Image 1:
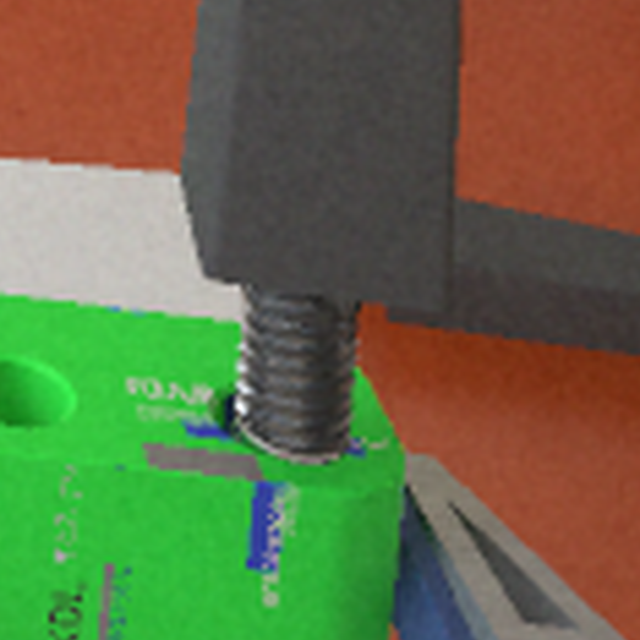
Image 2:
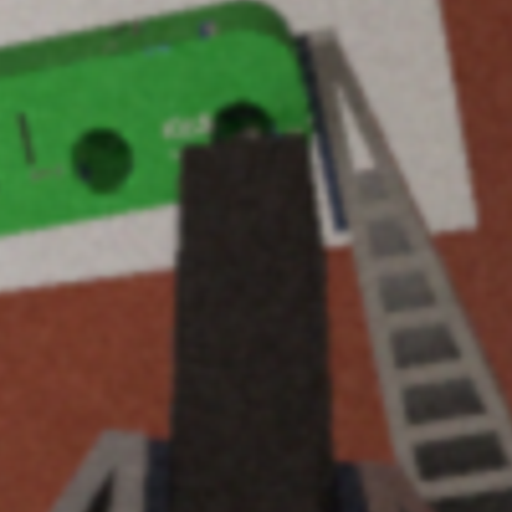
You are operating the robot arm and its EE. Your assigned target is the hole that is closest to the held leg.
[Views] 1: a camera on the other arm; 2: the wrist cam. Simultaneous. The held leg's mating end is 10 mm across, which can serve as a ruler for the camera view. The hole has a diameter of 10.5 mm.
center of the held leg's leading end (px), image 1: (291, 432)
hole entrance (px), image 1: (273, 420)
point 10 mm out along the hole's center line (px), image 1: (284, 308)
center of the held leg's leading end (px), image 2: (252, 159)
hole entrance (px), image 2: (243, 133)
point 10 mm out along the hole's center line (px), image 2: (244, 157)
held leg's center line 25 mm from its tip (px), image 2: (252, 228)
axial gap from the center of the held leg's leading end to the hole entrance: 1.3 mm
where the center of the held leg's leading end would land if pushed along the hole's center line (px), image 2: (251, 156)
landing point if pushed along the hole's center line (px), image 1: (290, 447)
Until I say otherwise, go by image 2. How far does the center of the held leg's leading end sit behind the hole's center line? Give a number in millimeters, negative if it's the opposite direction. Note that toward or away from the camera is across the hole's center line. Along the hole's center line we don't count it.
3.7
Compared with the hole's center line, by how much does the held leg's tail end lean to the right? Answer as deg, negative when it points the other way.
-1
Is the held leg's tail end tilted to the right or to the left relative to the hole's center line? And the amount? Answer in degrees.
left, 1 degree
